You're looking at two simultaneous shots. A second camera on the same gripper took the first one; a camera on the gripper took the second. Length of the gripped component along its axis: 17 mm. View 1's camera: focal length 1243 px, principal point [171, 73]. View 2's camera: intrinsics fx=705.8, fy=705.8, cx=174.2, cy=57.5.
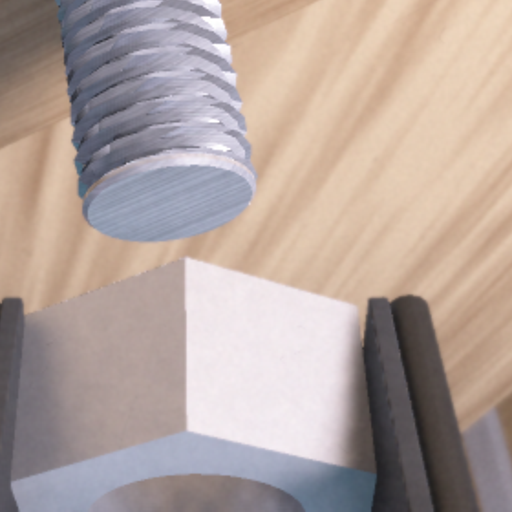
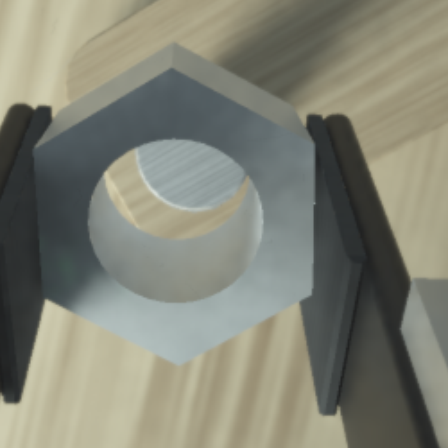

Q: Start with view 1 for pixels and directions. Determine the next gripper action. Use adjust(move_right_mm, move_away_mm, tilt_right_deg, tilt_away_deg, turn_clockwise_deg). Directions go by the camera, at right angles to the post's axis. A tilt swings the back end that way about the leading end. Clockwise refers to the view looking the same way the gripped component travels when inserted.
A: adjust(0.0, -0.2, 7, 10, 0)
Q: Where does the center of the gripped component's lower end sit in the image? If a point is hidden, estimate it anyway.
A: [193, 356]
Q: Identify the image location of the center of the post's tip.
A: [170, 205]
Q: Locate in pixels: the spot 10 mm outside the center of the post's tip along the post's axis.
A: [183, 290]
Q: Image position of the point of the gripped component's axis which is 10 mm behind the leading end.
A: [195, 449]
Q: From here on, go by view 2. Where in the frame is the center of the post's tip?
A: [192, 153]
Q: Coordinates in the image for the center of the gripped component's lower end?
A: [177, 171]
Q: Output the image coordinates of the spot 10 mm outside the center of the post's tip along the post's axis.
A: [184, 163]
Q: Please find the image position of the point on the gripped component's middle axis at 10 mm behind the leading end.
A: [176, 199]
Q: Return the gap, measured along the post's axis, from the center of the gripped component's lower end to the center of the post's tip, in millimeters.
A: 17.1
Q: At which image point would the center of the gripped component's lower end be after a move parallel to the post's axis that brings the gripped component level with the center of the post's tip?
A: [192, 152]
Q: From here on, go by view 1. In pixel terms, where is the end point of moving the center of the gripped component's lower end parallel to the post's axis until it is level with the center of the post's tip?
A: [170, 206]
